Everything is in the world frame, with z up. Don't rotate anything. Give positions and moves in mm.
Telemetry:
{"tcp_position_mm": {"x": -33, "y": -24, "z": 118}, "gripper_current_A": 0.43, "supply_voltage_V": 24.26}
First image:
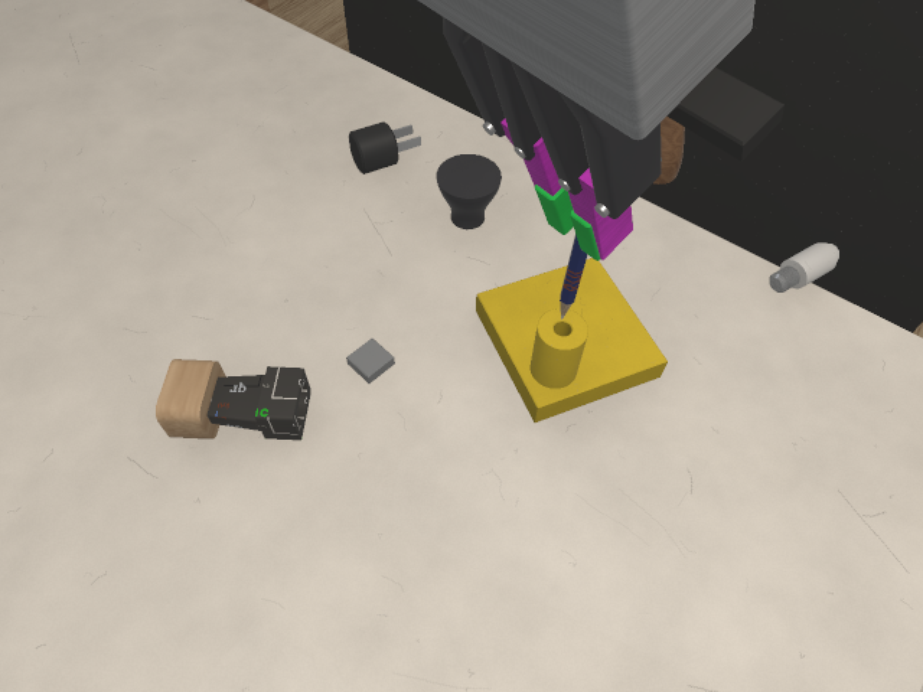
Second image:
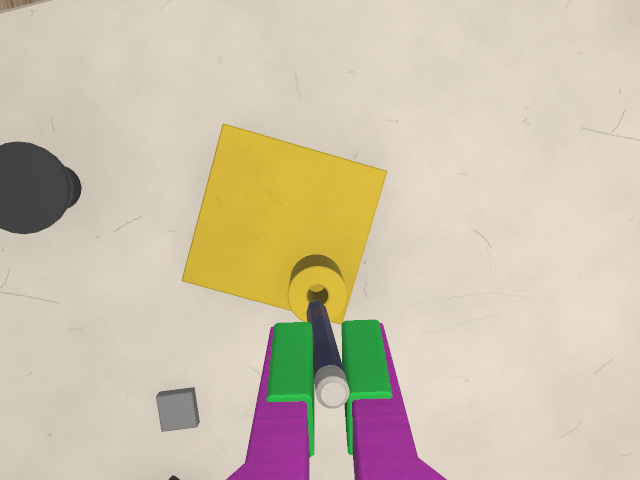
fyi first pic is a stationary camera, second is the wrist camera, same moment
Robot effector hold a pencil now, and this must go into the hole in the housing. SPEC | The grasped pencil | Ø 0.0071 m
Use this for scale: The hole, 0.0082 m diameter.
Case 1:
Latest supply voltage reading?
24.26 V
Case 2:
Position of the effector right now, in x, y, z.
{"x": -33, "y": -24, "z": 118}
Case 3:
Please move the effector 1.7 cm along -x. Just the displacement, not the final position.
{"x": -17, "y": 0, "z": 0}
